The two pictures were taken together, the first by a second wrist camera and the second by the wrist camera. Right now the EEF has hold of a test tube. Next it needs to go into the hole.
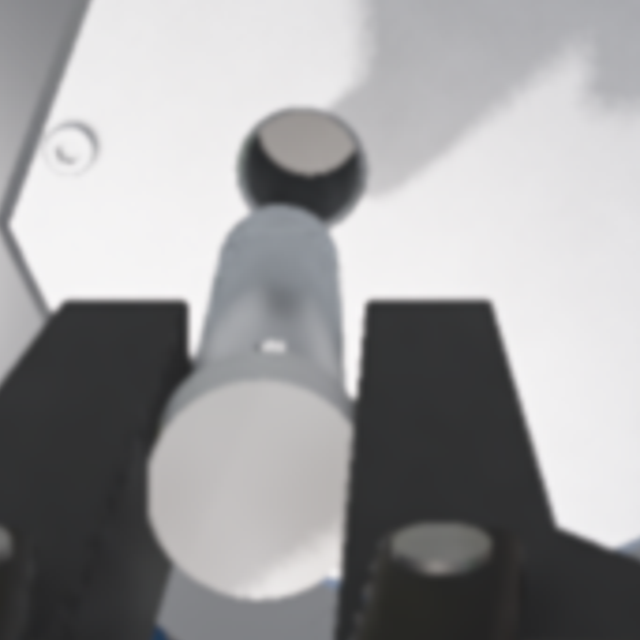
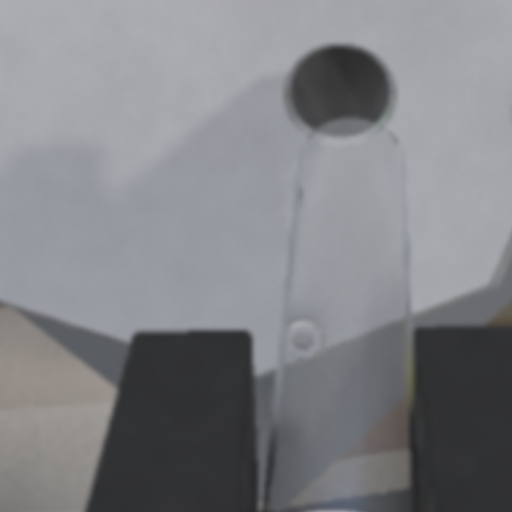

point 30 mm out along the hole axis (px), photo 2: (340, 235)
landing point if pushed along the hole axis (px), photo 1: (289, 209)
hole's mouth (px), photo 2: (340, 95)
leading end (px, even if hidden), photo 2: (352, 162)
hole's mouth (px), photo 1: (301, 171)
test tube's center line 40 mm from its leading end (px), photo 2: (342, 436)

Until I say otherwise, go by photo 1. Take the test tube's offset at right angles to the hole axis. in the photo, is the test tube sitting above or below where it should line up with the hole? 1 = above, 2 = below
2

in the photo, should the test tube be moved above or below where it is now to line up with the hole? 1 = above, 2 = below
1
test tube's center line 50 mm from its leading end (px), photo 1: (264, 429)

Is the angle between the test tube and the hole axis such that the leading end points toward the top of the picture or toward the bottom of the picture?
down

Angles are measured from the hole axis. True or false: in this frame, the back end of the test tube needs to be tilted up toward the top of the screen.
False

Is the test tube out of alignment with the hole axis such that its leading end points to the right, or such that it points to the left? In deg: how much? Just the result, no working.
left, 2 degrees

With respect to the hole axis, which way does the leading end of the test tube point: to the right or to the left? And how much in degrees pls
left, 2 degrees
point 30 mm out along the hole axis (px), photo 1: (289, 242)
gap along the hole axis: 22.7 mm
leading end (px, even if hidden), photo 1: (278, 265)
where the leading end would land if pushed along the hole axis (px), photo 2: (350, 64)

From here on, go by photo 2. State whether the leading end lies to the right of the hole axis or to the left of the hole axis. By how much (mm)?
right, 1.2 mm

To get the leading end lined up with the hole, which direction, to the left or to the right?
left

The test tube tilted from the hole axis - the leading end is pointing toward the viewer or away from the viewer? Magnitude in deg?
toward, 2 degrees

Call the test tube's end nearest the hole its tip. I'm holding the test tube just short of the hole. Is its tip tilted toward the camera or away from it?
Toward the camera.
